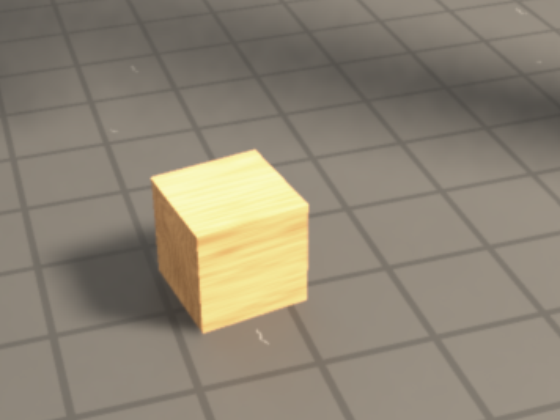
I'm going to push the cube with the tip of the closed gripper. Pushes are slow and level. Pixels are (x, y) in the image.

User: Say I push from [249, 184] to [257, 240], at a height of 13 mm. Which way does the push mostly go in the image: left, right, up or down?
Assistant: down

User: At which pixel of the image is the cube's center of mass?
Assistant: [229, 239]

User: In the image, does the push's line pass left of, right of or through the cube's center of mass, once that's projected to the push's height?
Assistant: Right of it

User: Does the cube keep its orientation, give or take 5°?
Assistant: No
